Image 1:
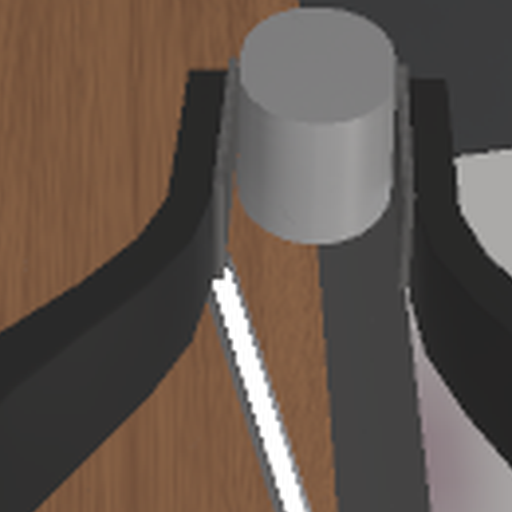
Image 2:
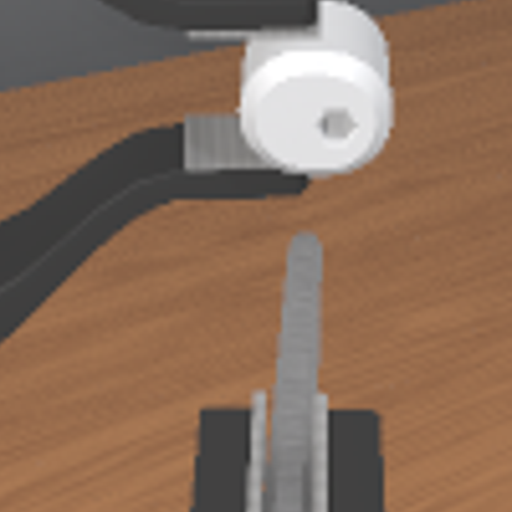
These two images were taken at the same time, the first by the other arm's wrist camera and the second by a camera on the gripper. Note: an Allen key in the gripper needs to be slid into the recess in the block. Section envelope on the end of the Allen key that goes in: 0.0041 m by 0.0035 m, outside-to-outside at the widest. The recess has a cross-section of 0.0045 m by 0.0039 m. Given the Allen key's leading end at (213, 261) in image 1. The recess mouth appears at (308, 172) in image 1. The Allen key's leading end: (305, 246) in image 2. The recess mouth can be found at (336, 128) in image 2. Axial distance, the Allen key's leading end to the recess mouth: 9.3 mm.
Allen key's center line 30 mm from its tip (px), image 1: (281, 476)
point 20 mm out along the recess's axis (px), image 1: (303, 319)
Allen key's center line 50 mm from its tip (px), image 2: (294, 426)
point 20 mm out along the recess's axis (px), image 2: (337, 221)
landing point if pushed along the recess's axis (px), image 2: (306, 202)
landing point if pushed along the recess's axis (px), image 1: (214, 191)
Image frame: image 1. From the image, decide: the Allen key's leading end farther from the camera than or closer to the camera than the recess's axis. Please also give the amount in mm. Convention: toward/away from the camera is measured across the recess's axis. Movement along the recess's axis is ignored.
closer, 2.9 mm
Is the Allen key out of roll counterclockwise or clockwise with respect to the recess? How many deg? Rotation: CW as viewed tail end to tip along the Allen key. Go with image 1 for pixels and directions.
Hard to tell from this view: somewhere between 29° clockwise and 6° counterclockwise. A closer look or another angle would help.
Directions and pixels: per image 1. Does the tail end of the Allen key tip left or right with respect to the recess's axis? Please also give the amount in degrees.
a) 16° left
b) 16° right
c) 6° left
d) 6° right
b
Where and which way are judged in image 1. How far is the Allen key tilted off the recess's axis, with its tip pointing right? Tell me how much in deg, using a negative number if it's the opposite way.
-16
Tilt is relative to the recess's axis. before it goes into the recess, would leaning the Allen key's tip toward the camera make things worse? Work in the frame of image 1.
no
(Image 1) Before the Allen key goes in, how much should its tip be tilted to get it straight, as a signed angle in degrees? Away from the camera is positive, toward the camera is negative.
-2°
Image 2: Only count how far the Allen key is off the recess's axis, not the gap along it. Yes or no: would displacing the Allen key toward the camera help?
Yes
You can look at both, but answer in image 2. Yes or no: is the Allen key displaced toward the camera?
No
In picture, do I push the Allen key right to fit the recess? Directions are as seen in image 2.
Yes
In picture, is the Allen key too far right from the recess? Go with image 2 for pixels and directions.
No
